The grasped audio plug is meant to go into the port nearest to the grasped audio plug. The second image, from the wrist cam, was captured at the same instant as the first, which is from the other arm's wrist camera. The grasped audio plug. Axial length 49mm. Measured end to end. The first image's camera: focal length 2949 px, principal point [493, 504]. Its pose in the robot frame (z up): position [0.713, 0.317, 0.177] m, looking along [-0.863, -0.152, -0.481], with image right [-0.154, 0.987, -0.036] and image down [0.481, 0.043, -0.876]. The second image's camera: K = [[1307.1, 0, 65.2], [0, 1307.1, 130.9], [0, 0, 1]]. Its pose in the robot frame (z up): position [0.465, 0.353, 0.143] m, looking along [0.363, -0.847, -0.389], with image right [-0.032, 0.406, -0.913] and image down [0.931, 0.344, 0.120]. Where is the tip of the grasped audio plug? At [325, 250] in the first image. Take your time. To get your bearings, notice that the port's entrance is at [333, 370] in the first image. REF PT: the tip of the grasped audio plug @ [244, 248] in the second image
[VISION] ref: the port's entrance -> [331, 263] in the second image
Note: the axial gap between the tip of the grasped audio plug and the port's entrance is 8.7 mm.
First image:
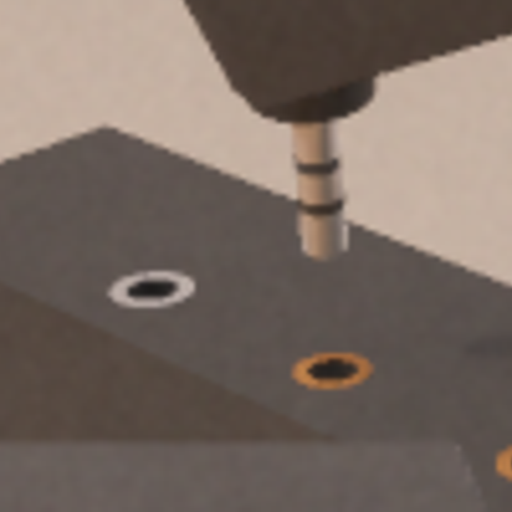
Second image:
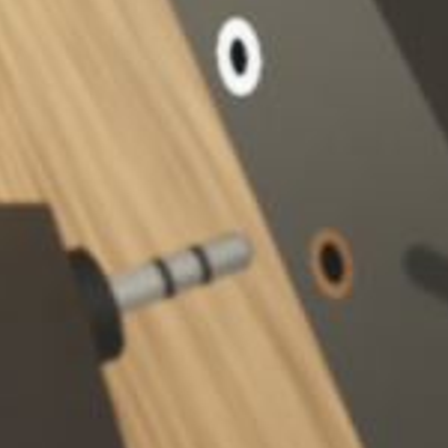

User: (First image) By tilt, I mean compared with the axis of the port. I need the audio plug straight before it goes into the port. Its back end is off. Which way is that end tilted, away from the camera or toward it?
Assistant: Toward the camera.
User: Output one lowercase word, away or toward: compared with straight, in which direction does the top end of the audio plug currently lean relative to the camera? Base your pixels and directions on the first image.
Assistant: toward
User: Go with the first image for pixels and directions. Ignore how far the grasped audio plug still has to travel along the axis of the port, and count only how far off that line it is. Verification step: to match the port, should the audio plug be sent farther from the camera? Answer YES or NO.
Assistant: NO
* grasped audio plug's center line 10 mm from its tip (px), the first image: [315, 137]
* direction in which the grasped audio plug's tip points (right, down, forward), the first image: [0.04, 0.78, 0.62]
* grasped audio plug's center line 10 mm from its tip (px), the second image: [140, 286]
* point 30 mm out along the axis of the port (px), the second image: [11, 324]
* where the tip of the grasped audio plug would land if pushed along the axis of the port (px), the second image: [331, 232]
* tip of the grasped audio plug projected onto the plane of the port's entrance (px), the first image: [332, 355]
